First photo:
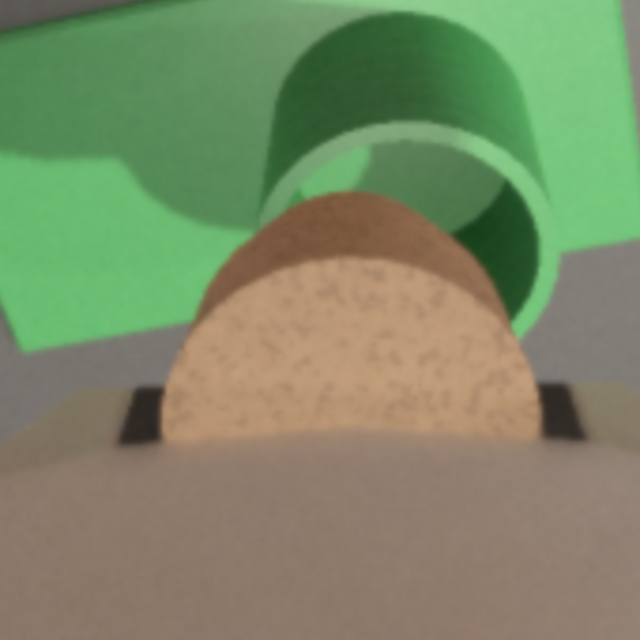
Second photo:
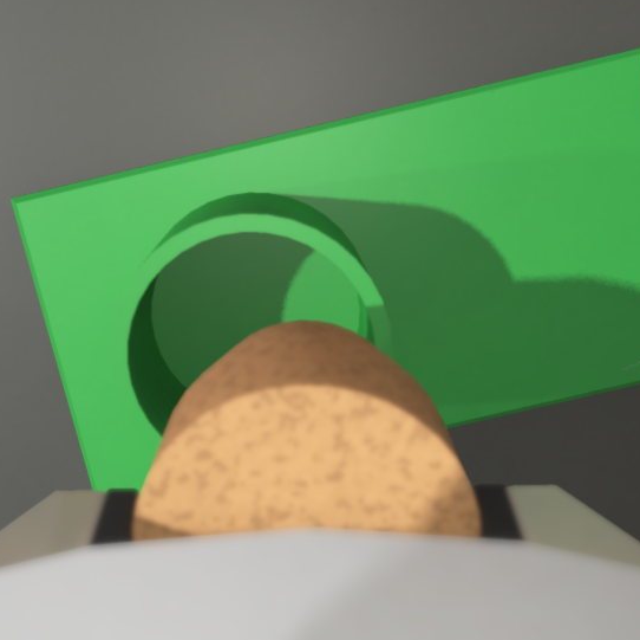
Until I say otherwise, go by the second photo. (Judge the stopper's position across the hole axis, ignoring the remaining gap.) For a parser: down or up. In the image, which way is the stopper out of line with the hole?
down
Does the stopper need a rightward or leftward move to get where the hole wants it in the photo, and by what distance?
Leftward, 5.0 mm
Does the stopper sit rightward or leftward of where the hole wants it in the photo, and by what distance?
Rightward, 5.0 mm
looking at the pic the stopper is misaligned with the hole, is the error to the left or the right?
to the right
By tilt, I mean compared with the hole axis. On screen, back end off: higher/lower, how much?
Lower, 9°
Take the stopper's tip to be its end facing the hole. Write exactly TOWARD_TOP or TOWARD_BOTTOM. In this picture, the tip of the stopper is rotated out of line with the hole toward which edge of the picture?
TOWARD_TOP
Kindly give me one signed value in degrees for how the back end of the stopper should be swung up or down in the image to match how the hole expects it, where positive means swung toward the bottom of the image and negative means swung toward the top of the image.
-9°
